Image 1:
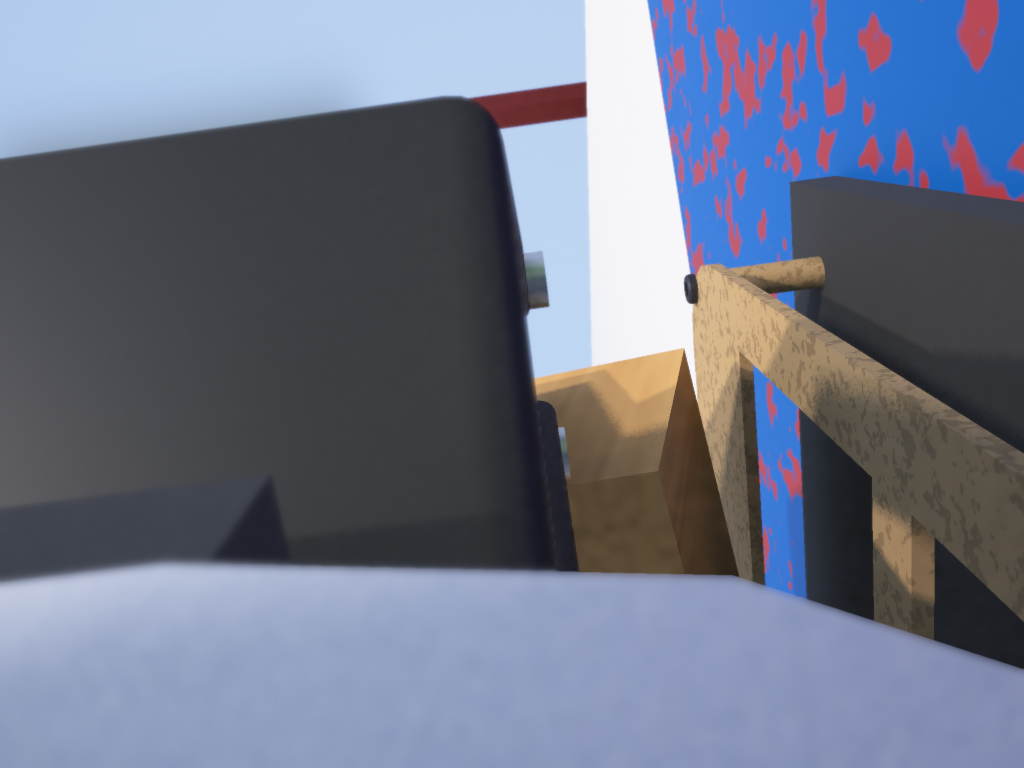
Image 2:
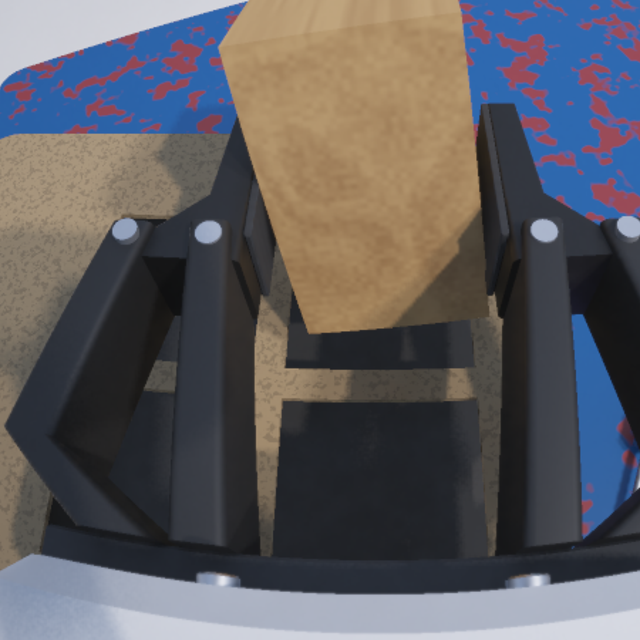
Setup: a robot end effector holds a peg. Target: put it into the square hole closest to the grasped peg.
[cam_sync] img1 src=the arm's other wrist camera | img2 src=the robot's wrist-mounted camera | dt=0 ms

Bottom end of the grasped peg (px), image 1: (711, 550)
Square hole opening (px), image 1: (798, 576)
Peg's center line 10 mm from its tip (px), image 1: (627, 561)
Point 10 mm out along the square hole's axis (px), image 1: (712, 586)
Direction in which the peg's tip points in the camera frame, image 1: [0.93, -0.19, -0.32]
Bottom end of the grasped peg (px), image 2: (398, 265)
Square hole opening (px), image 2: (379, 288)
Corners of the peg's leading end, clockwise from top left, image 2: (324, 223), (472, 206), (489, 316), (308, 333)
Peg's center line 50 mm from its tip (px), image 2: (360, 72)
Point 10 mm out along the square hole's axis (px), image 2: (379, 266)
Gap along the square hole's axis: 10 mm
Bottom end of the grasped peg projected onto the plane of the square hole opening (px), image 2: (397, 287)
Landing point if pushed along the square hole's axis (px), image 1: (795, 540)

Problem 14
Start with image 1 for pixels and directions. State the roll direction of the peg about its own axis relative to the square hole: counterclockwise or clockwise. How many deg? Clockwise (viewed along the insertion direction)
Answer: 0°

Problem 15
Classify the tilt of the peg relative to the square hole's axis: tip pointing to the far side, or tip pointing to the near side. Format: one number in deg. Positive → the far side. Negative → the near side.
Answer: -17

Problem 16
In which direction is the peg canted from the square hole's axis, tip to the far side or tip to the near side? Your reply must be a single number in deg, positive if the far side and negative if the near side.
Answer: -17

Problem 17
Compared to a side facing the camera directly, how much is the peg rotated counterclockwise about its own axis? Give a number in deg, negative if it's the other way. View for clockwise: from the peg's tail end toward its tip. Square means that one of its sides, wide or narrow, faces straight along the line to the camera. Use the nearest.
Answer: -29
